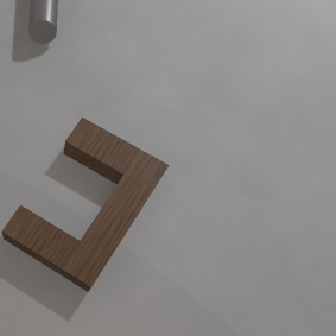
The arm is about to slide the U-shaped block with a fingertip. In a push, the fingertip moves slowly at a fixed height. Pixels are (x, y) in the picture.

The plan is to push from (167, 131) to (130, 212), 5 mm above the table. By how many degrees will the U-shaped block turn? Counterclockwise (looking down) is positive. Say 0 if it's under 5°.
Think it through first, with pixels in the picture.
In the picture, it goes mostly down.
The center of mass is at (93, 207).
The push's line passes right of the center of mass.
Pushing down, right of the center of mass, turns it clockwise.
Answer: -26
